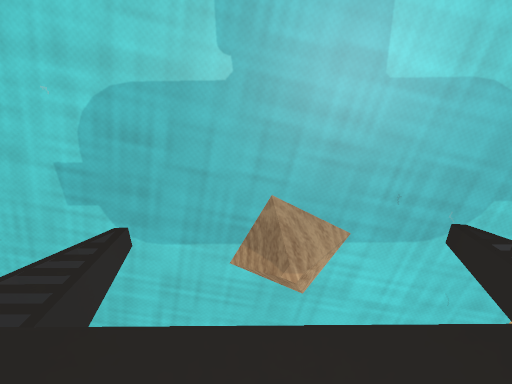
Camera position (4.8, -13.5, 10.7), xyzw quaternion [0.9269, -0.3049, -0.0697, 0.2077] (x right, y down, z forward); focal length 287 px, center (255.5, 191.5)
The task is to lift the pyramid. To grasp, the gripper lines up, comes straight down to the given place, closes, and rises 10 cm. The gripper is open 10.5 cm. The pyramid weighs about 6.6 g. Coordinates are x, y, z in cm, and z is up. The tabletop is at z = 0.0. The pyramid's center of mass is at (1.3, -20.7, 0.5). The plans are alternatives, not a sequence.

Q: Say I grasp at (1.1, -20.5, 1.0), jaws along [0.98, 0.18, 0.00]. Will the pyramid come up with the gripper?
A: No.

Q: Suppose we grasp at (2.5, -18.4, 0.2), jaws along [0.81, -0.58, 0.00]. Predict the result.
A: It slips out as the fingers close.
